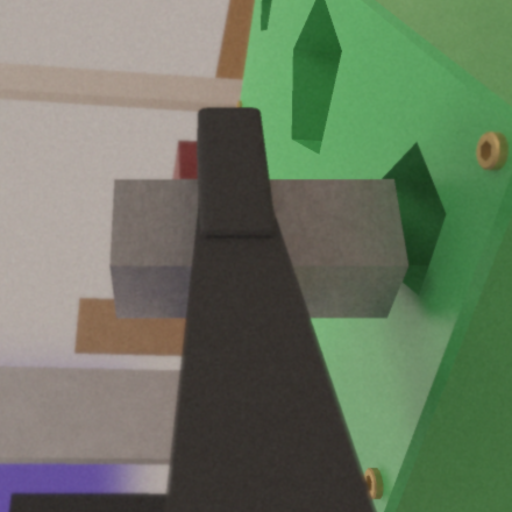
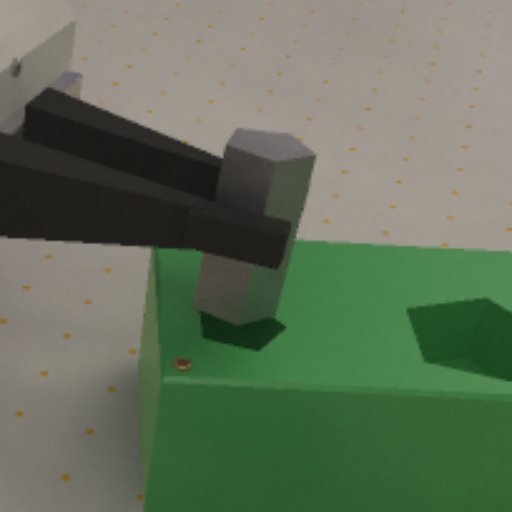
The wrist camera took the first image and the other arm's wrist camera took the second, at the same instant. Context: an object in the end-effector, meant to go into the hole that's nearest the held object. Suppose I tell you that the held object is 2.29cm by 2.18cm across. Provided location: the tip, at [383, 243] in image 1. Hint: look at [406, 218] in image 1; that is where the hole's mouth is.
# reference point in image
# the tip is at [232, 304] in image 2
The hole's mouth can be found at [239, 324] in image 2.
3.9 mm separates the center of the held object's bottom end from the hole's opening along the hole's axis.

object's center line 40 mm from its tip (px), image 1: [141, 243]
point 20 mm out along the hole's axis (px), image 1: [289, 212]
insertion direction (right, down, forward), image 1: [0.99, 0.06, 0.10]
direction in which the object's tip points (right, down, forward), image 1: [1.00, 0.00, 0.00]
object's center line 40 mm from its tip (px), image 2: [265, 160]
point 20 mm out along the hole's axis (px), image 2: [251, 259]
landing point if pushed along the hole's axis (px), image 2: [230, 317]
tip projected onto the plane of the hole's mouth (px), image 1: [406, 244]
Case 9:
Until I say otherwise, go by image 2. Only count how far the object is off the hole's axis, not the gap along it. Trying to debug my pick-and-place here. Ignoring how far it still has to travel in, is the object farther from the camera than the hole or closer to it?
Farther
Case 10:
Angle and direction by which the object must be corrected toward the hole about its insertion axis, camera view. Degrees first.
16.9° counterclockwise
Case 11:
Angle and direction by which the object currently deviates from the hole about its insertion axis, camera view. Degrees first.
16.9° clockwise
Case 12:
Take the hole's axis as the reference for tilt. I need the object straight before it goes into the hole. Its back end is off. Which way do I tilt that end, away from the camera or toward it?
Toward the camera.
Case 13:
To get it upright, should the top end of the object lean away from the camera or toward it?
toward
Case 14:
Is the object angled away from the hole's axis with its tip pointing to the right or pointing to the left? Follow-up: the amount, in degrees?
left, 2.7°
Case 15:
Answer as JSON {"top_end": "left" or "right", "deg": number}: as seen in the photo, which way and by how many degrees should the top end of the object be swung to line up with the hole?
{"top_end": "left", "deg": 2.7}
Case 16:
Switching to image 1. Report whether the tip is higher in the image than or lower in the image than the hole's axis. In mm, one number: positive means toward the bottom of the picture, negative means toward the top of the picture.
4.3
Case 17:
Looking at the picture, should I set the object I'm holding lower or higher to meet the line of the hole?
higher
